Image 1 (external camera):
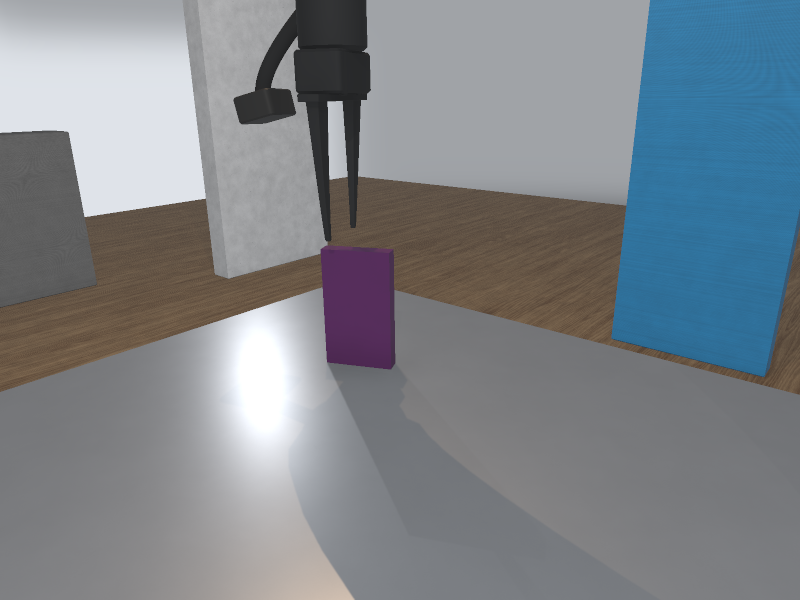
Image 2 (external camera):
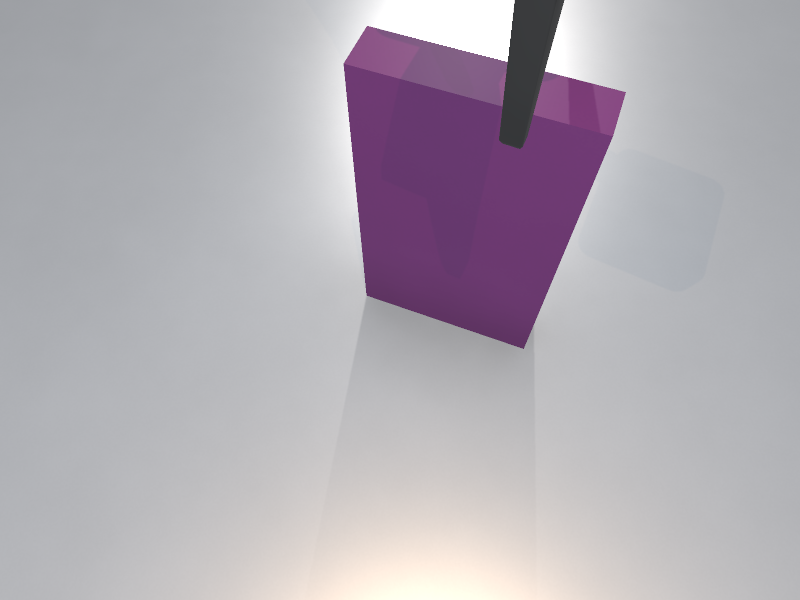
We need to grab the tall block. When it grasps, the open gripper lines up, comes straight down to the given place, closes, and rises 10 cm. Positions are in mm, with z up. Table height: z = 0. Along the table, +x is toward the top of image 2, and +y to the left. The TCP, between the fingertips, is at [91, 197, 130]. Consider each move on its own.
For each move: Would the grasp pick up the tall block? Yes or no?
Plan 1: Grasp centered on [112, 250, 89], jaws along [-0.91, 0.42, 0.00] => No
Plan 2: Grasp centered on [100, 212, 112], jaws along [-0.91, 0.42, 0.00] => Yes
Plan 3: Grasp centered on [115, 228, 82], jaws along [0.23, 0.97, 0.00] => No
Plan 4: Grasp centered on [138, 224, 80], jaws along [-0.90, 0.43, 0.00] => No
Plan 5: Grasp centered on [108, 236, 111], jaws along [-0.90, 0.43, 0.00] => Yes
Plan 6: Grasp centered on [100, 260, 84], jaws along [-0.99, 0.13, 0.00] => No
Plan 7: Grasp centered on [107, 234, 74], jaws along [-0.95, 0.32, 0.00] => Yes
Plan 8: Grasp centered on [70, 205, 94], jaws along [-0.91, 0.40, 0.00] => No
